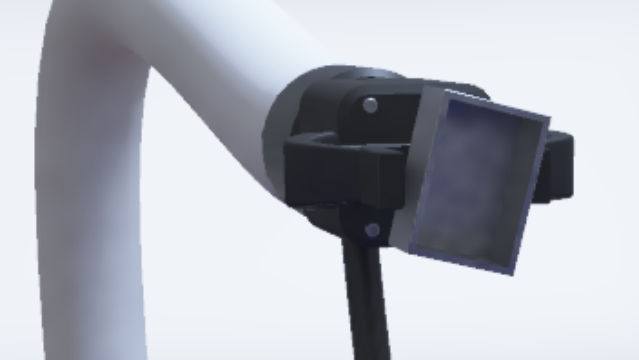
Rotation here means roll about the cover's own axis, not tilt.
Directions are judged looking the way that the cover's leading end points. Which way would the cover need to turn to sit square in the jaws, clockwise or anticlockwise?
clockwise

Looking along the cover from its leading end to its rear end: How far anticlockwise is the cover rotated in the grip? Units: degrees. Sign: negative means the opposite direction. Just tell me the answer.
-14

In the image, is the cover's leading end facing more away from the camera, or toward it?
toward

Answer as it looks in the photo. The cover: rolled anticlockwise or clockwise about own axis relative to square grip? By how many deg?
clockwise, 14°
